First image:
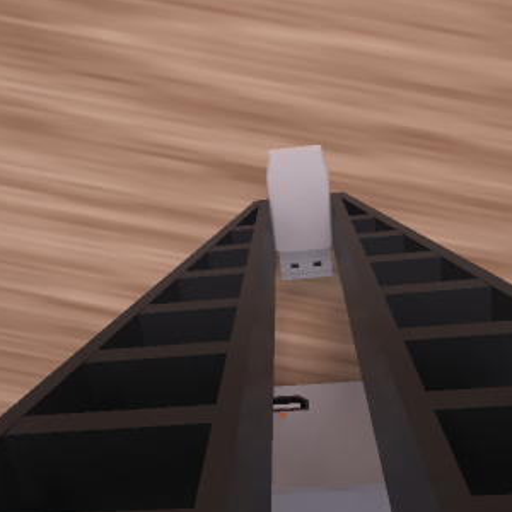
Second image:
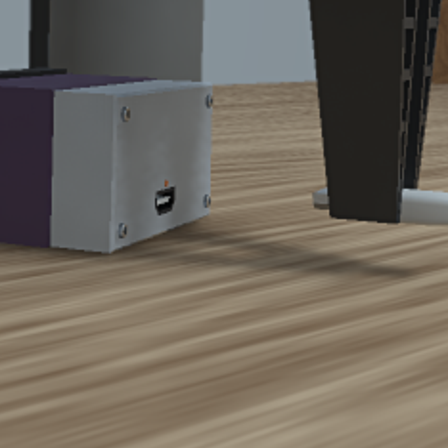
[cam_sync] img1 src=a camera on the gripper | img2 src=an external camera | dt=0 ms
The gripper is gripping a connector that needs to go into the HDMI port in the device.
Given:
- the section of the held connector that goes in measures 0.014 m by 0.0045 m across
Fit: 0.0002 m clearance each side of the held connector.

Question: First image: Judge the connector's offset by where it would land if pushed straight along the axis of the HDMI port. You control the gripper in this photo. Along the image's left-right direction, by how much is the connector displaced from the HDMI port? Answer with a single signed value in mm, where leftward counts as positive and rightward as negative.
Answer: -11.5 mm
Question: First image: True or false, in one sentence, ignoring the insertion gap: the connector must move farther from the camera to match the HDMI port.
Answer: True, it must move farther from the camera.
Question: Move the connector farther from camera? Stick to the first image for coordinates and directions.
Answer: Yes
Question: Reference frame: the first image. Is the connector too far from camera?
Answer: No
